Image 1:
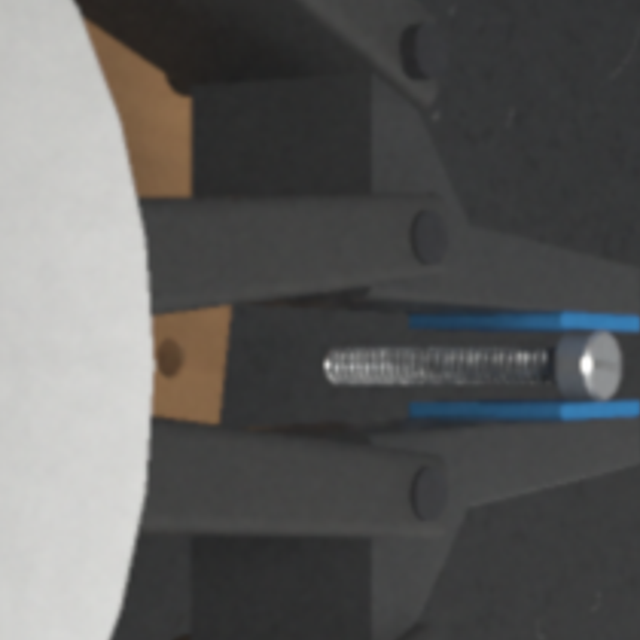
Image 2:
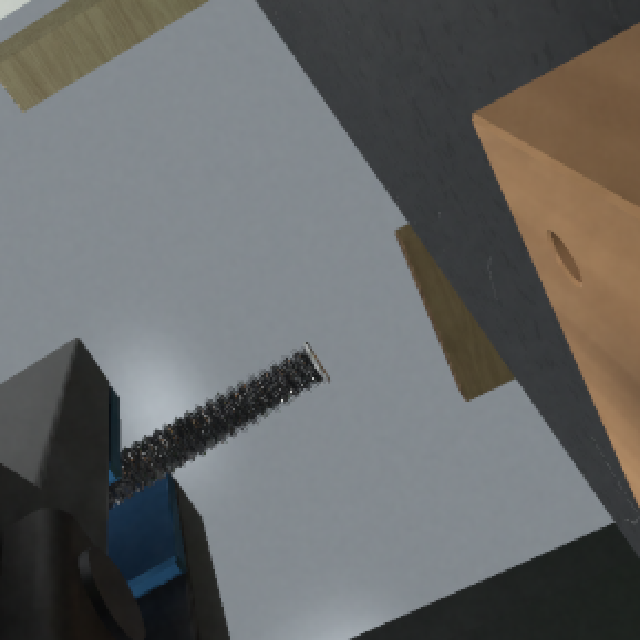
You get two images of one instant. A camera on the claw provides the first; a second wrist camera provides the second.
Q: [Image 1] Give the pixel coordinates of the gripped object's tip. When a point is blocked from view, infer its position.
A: (335, 365)
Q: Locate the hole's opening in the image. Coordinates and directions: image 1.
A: (171, 357)
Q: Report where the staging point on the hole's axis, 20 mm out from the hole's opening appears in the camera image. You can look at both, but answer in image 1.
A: (324, 365)
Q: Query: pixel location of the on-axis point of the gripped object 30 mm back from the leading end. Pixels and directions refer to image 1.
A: (574, 365)
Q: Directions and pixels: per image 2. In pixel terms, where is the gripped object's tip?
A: (319, 361)
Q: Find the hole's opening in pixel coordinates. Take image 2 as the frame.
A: (564, 258)
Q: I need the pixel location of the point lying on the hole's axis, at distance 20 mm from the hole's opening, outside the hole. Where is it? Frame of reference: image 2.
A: (313, 383)
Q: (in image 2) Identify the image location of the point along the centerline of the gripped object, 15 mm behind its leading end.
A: (158, 454)
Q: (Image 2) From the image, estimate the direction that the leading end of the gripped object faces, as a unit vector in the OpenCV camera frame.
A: [0.84, -0.52, -0.16]
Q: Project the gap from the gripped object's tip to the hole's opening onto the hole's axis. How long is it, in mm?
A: 18.9 mm
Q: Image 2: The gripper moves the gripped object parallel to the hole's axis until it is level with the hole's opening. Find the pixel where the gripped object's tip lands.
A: (545, 246)
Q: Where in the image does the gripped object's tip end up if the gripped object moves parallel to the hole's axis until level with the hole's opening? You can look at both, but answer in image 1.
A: (192, 358)
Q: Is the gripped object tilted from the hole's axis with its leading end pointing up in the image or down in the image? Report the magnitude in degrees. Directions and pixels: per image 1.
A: down, 2°
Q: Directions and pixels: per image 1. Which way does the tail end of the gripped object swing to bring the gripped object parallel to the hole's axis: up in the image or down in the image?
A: down
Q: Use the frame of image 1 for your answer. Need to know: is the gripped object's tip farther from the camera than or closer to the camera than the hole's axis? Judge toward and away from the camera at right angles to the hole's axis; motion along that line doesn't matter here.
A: farther
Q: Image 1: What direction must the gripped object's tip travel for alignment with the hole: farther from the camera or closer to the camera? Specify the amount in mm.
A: closer, 3.5 mm
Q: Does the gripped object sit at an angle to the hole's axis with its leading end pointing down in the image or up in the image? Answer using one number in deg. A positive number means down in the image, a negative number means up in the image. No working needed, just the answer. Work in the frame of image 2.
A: -3
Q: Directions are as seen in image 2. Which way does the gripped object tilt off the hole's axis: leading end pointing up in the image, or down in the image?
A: up
